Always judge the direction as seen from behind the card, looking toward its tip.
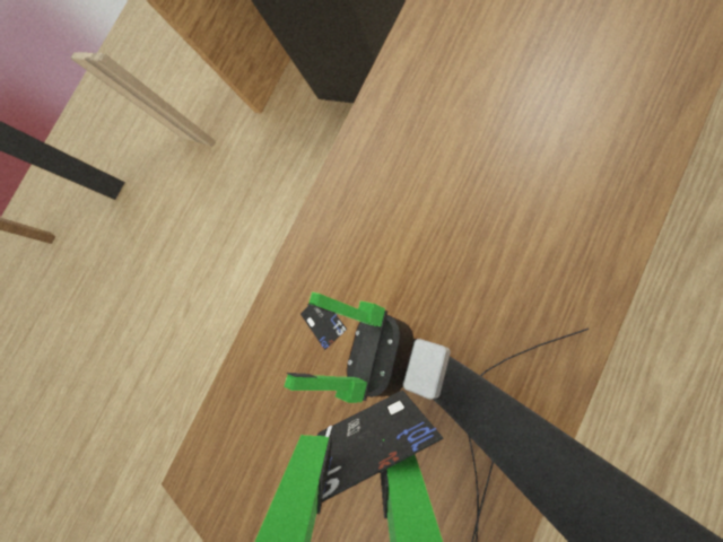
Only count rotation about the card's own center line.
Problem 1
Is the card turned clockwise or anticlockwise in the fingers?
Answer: Anticlockwise

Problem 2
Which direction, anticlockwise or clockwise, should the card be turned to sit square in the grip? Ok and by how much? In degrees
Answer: Clockwise, 28 degrees
